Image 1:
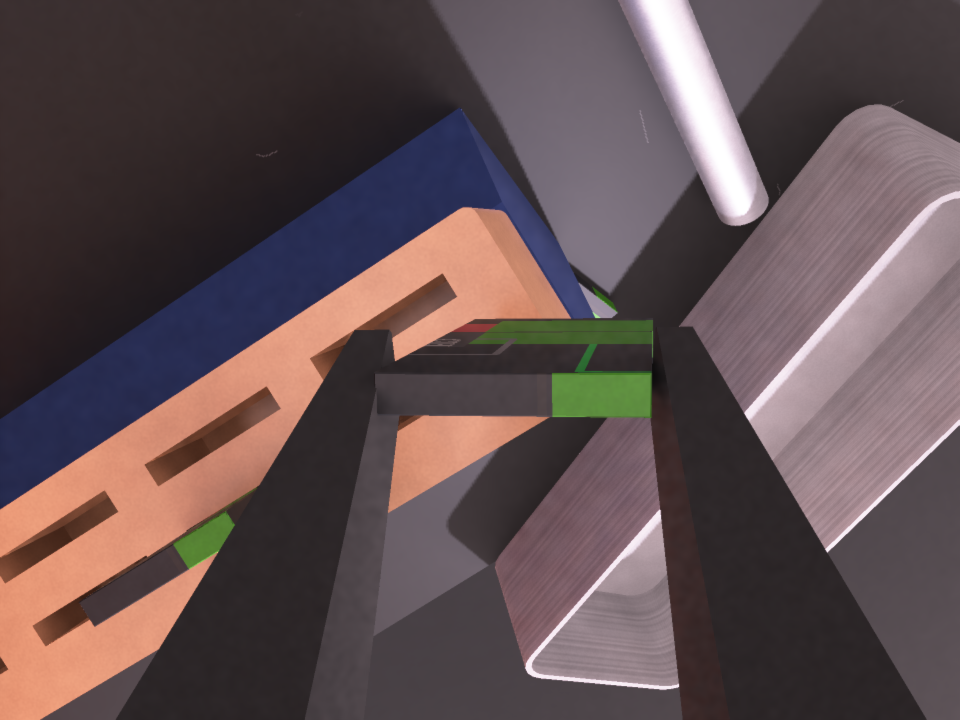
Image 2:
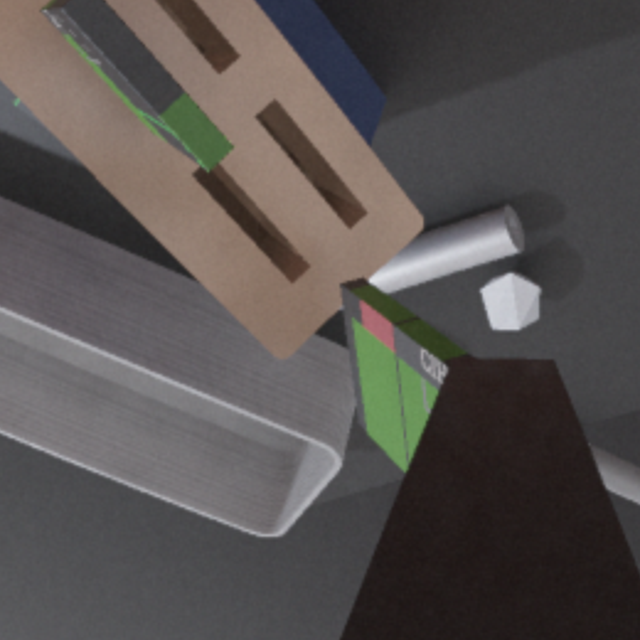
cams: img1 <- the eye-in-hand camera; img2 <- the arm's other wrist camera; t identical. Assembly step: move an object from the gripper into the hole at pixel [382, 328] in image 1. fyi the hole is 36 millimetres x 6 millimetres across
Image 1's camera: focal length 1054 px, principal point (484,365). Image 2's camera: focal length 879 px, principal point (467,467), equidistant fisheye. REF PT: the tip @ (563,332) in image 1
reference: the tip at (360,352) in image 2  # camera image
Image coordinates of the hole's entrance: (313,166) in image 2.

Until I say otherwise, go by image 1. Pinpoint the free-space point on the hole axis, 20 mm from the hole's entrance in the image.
(357,337)
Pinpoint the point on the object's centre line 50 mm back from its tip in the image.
(535,364)
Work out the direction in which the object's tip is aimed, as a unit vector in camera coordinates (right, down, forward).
[0.16, -0.13, 0.98]
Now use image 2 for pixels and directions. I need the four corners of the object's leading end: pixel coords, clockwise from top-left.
(339,283), (363,276), (379,415), (358,422)
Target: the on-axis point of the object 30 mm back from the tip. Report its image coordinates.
(420,406)
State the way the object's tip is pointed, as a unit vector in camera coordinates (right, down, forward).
[-0.50, -0.46, 0.73]
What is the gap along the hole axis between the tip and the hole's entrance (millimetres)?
14.2 mm
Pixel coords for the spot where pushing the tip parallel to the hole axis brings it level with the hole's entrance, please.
(336,331)
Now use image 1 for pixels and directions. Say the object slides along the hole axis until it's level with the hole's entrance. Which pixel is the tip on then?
(568,325)
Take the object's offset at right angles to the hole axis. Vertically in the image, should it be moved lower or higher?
Lower
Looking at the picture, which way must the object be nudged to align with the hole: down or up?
Down
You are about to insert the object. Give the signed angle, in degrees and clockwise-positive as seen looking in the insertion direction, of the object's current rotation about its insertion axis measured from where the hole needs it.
+31°
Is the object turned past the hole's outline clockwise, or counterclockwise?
clockwise
